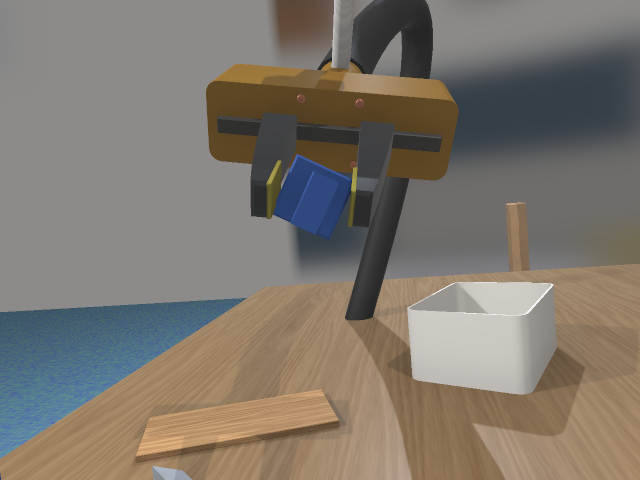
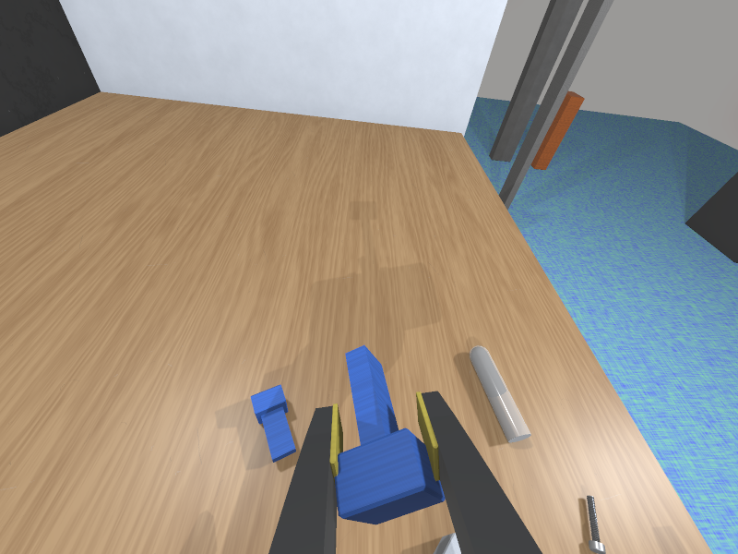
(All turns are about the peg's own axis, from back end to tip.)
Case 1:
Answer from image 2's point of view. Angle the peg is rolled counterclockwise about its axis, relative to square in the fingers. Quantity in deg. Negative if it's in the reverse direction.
19.5
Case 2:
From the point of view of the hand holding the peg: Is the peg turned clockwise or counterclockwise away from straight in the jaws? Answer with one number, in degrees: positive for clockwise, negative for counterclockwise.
-19.5
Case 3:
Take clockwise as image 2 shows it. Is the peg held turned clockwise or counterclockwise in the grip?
counterclockwise
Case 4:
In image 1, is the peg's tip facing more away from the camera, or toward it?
toward
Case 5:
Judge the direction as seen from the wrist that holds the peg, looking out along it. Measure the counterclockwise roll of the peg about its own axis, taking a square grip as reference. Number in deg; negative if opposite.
19.5
